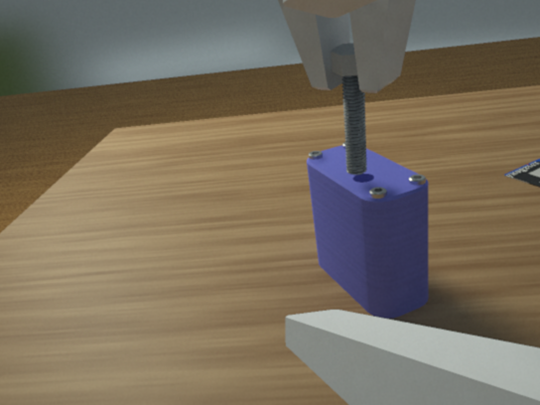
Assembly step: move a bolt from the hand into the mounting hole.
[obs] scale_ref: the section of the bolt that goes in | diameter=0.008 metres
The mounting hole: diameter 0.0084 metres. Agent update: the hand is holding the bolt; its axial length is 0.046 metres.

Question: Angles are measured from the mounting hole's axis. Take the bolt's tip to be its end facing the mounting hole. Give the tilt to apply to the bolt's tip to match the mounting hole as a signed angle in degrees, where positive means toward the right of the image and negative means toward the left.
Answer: +2°
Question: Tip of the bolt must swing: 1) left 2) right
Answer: 2
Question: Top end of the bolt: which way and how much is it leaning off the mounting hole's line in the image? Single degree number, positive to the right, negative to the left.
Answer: 2°
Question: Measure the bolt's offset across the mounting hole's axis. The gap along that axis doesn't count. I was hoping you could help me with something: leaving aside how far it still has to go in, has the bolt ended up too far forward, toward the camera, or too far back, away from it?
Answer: forward
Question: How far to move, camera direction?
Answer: 3 mm away from the camera.
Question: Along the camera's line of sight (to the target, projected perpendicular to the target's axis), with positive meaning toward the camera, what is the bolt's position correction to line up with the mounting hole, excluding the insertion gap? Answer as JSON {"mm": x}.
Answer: {"mm": -3}
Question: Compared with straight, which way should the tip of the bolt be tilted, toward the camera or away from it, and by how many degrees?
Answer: Toward the camera, 4°
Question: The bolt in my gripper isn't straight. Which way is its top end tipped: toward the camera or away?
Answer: Toward the camera.
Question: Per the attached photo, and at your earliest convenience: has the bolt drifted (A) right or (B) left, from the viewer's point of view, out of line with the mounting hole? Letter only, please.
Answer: B
